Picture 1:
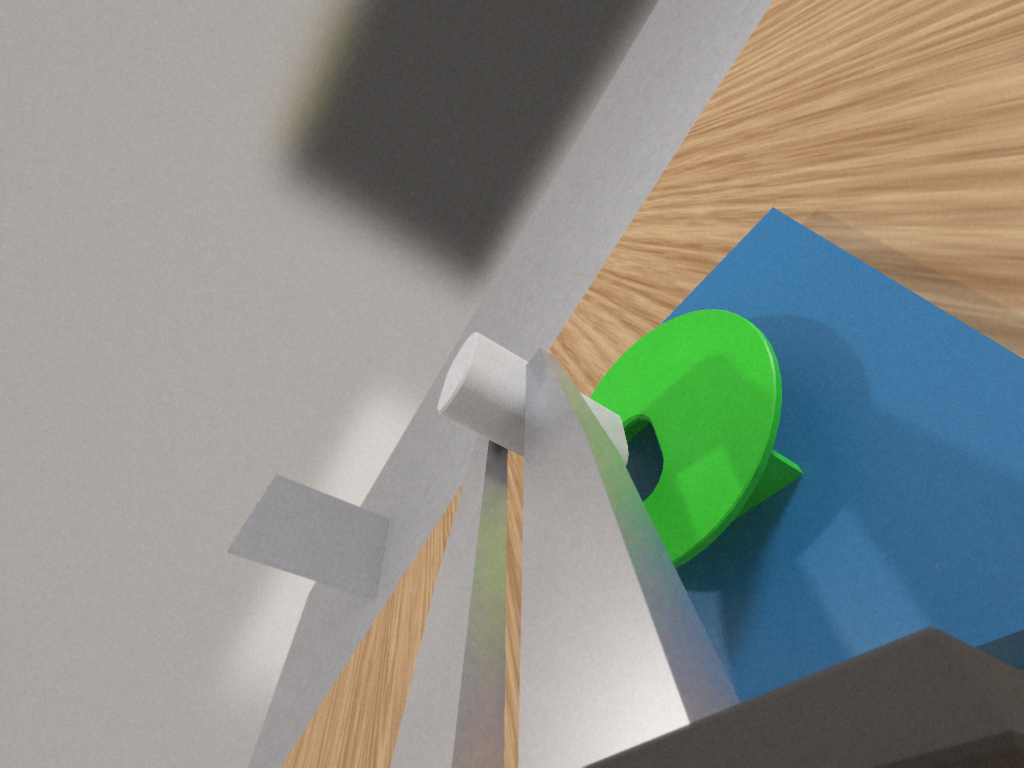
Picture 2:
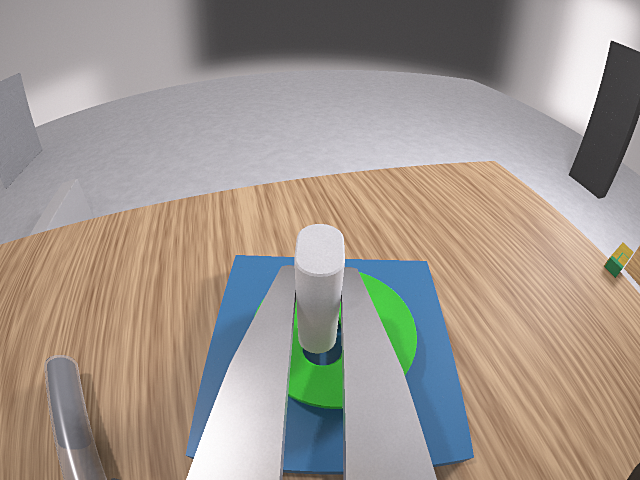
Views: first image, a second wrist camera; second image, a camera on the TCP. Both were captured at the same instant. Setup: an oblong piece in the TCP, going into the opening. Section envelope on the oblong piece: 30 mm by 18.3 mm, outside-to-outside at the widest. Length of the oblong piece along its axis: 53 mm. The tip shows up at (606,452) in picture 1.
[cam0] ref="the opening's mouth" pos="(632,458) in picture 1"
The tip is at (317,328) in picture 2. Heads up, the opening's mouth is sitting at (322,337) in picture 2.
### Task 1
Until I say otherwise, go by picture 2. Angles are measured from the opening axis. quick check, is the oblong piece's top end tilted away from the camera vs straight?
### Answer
yes
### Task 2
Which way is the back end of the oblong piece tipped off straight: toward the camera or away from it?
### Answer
The back end is tipped away from the camera.
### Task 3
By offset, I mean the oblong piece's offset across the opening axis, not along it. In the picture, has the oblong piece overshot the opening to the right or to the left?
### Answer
It has overshot to the left.
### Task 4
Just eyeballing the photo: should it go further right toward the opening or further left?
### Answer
It should go further right.
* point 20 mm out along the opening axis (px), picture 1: (581,431)
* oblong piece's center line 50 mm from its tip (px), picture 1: (466,375)
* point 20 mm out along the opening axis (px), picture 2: (323,315)
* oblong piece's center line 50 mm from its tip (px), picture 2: (319,253)
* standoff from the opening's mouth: 7.8 mm
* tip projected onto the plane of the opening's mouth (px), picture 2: (317,336)
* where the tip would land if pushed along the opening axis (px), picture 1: (625,462)
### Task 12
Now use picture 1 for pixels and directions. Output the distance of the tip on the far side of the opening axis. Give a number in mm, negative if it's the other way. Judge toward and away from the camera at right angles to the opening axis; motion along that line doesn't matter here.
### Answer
1.9
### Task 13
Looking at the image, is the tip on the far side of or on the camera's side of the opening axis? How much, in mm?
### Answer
far side, 1.9 mm
